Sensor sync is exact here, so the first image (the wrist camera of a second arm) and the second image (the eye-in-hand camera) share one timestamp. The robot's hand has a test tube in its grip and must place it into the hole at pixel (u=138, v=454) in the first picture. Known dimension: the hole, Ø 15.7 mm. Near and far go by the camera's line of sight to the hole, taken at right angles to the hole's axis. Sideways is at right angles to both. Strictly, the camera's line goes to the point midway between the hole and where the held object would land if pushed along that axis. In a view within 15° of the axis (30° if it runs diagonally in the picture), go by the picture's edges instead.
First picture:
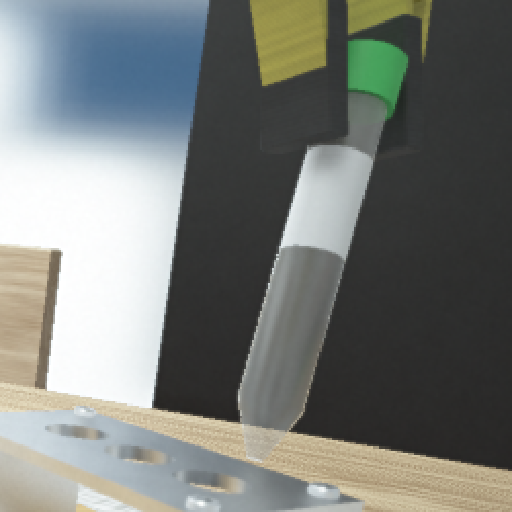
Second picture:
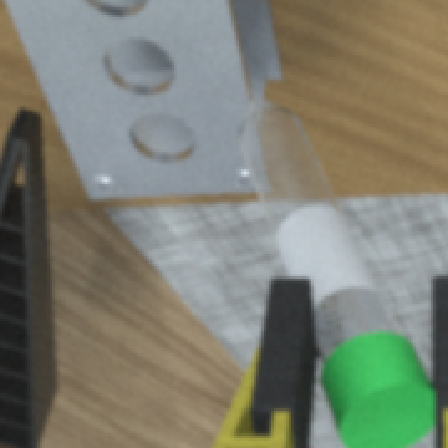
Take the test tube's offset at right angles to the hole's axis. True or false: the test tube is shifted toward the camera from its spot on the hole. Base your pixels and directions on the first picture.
False

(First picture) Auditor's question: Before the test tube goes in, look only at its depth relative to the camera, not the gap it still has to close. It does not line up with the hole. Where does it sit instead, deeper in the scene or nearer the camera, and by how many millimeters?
Deeper in the scene, 11.7 mm

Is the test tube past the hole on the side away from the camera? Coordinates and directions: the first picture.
Yes

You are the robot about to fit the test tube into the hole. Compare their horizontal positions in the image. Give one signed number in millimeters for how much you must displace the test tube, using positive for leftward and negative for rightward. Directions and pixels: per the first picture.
+24.9 mm

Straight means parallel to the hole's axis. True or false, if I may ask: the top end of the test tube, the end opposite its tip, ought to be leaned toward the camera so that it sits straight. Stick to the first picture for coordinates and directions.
True

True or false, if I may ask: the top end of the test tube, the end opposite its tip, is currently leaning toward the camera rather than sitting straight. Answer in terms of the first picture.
False

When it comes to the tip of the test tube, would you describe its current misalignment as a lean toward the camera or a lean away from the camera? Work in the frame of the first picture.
Toward

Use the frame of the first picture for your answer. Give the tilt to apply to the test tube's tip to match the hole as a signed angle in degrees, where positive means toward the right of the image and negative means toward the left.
+7°

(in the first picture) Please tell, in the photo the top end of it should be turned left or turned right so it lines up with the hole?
left
